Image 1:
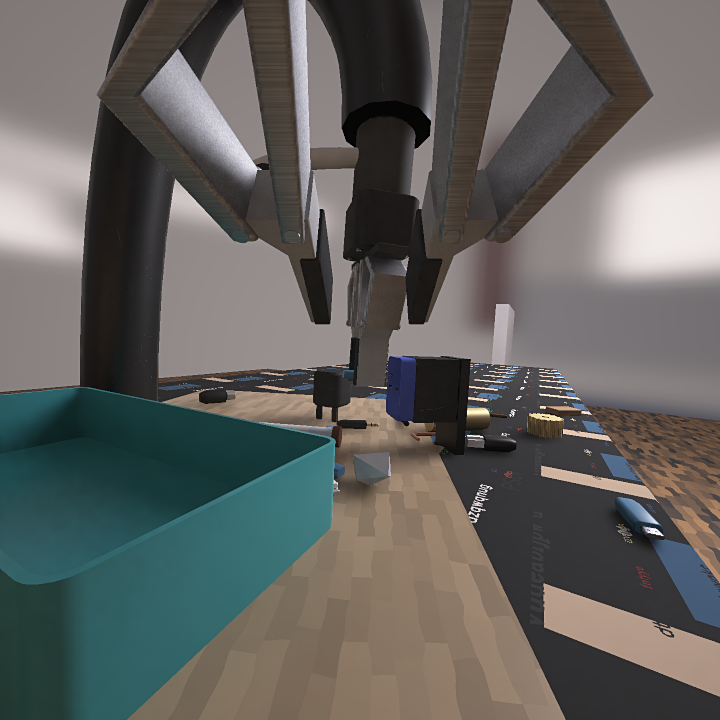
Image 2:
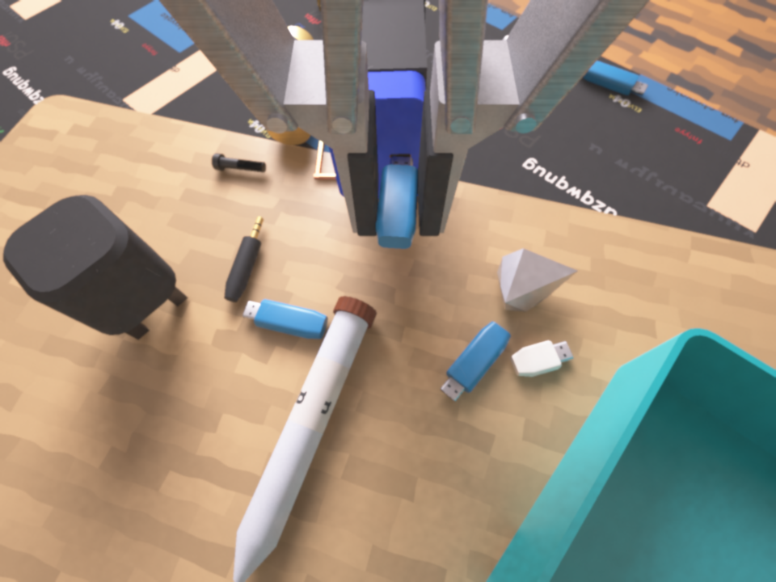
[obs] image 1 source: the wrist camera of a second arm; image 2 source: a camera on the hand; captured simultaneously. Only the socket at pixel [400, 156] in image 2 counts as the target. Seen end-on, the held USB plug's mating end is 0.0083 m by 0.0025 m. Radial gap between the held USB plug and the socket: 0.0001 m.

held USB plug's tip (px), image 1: (387, 380)
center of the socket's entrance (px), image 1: (396, 389)
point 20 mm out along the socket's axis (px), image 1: (374, 389)
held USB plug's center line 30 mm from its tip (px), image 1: (353, 375)
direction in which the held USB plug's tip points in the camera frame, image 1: [0.97, 0.15, 0.18]
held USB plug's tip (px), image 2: (401, 159)
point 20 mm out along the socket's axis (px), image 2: (400, 198)
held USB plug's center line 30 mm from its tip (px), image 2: (396, 222)
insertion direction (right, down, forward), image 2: [0.00, -0.90, 0.43]
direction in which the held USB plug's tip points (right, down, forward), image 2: [0.07, -0.85, 0.53]
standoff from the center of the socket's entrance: 9 mm
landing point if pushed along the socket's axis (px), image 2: (401, 141)
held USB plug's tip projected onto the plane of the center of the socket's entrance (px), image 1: (397, 380)
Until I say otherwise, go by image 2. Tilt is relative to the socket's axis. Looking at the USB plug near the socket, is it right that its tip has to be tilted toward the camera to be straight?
Yes
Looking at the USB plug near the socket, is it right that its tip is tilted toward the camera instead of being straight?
No
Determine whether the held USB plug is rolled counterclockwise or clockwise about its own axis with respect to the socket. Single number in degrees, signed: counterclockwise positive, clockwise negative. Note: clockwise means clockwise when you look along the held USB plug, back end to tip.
-2
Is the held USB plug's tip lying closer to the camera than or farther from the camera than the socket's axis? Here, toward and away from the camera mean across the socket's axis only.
closer
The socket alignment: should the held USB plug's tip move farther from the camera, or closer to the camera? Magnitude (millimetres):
farther, 8 mm
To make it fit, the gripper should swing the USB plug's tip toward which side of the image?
Left
